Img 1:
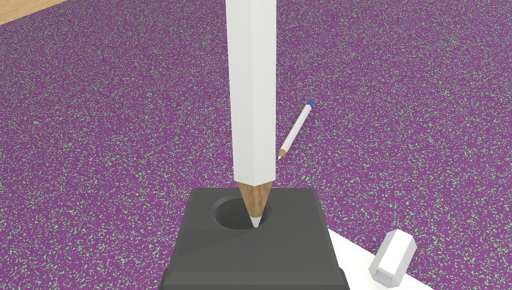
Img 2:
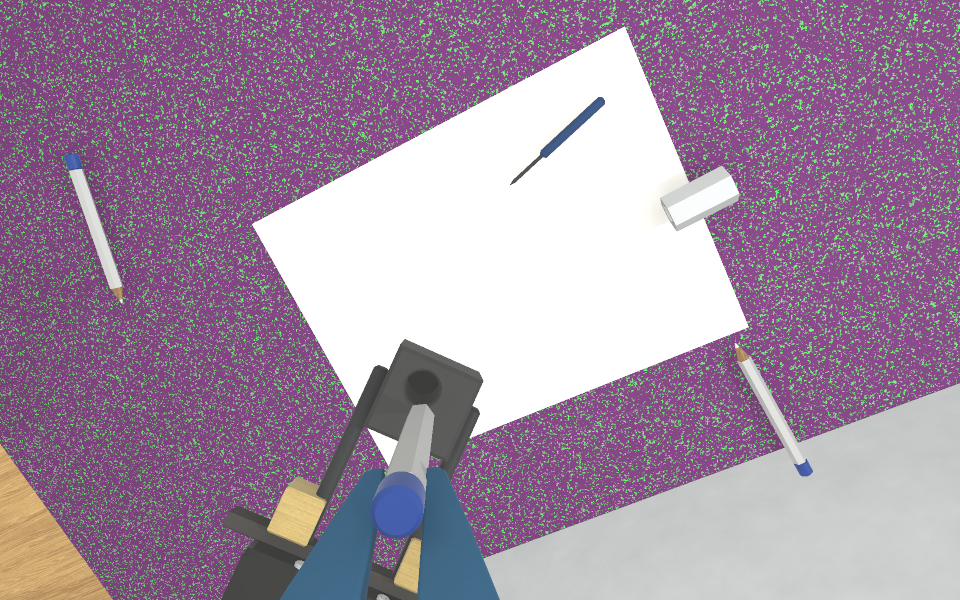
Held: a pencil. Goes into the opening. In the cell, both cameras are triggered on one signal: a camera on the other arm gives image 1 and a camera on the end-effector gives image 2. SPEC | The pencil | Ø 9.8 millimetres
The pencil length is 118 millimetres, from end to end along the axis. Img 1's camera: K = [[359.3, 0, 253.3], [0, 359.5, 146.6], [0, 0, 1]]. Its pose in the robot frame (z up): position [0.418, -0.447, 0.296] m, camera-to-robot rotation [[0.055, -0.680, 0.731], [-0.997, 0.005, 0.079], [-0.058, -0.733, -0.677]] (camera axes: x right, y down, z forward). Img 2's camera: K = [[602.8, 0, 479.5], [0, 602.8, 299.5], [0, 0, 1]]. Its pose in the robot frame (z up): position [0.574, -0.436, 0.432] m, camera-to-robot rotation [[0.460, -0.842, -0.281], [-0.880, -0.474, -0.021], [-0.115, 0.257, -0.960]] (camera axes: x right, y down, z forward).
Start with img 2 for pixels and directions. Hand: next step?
Move the pencil 8 mm up in the image. Then slide it straight in.
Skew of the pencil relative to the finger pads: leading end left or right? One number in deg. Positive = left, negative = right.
1.4
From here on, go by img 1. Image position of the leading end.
[255, 226]
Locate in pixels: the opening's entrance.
[241, 210]
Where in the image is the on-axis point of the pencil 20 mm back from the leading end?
[254, 144]
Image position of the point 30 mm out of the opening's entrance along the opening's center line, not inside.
[239, 91]
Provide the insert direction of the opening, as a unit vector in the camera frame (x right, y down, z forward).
[0.00, 0.91, 0.43]
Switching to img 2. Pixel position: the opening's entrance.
[421, 388]
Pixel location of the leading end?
[422, 410]
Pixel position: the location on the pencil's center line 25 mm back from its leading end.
[419, 422]
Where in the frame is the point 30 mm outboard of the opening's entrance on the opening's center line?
[418, 402]
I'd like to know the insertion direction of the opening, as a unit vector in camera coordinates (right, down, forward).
[-0.06, -0.01, 1.00]
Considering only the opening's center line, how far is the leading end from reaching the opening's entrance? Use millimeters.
1 mm
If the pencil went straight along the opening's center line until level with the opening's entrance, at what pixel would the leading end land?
[422, 410]
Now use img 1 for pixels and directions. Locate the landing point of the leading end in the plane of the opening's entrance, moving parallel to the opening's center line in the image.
[255, 229]
